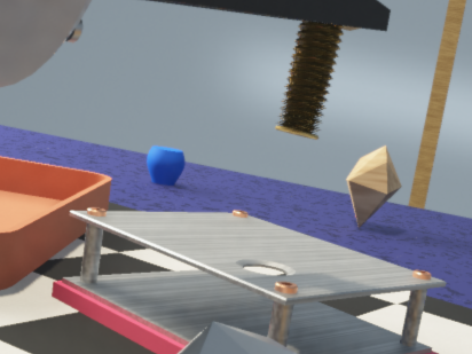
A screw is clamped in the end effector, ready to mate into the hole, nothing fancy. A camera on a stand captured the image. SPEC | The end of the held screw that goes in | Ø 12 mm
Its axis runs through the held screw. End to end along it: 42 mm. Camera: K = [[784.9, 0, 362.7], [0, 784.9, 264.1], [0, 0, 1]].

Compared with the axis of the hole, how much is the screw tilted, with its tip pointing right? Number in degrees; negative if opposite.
-4

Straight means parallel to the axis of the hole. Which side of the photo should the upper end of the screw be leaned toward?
The left.

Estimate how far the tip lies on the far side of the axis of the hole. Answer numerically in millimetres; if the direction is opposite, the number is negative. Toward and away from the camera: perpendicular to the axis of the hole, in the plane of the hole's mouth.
0
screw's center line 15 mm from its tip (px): (310, 77)
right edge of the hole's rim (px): (288, 270)
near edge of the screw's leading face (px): (296, 134)

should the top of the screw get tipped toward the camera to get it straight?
yes

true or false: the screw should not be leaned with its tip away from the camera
false
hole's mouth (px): (265, 267)
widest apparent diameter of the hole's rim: 46 px
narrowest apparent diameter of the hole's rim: 10 px
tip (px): (296, 134)
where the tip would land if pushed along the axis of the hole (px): (274, 268)
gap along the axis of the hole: 36 mm
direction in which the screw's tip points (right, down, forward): [-0.24, 0.96, 0.11]
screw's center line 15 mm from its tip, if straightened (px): (306, 75)
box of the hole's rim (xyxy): [243, 261, 288, 273]
